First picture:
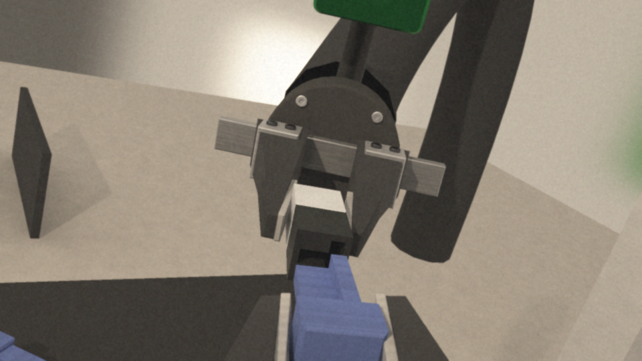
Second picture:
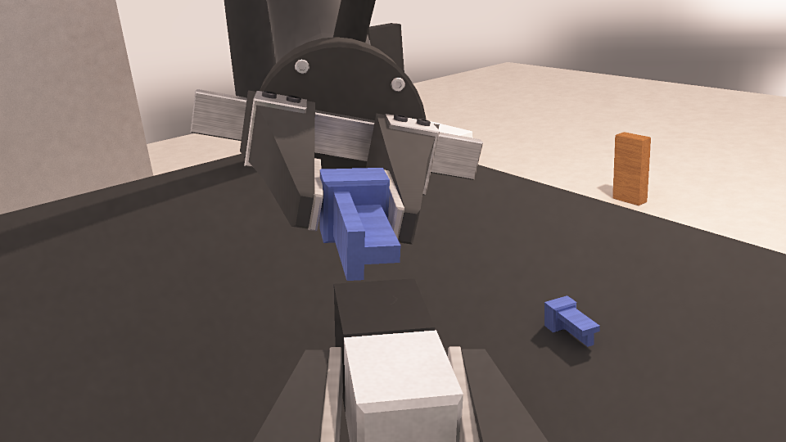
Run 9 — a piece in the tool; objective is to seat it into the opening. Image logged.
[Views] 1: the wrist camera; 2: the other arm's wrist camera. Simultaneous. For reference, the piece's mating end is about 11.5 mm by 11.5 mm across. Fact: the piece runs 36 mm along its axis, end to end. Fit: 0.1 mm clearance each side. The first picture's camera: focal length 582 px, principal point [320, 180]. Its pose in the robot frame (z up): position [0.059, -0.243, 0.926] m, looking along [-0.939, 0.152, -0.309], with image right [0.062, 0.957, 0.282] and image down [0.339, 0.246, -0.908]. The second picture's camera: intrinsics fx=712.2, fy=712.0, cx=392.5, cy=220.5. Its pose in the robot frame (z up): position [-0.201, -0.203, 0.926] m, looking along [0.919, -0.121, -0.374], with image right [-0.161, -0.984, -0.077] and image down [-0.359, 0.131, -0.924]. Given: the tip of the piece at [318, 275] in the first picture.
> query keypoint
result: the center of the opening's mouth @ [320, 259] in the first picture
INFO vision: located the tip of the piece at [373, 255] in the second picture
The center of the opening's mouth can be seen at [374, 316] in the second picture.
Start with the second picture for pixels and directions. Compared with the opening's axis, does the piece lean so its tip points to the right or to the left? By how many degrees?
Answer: 2° right

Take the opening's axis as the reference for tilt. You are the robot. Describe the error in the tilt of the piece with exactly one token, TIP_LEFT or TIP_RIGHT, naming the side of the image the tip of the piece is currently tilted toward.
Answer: TIP_RIGHT

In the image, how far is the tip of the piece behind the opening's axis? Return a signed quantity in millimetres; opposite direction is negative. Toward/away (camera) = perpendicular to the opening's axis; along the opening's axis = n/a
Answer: -3.7

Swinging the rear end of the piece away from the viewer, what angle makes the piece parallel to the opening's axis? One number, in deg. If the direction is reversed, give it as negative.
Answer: 1

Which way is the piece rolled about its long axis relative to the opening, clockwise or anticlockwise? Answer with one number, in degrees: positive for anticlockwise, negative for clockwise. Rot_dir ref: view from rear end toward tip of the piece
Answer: 2
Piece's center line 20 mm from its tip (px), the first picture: [328, 321]
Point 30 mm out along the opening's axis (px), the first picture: [328, 319]
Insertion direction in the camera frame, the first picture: [-0.07, -0.32, 0.94]
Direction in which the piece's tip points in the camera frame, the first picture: [-0.10, -0.32, 0.94]
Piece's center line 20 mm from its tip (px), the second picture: [359, 219]
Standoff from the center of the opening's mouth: 18.2 mm
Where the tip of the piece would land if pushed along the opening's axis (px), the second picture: [387, 295]
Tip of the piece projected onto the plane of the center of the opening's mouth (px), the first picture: [314, 242]
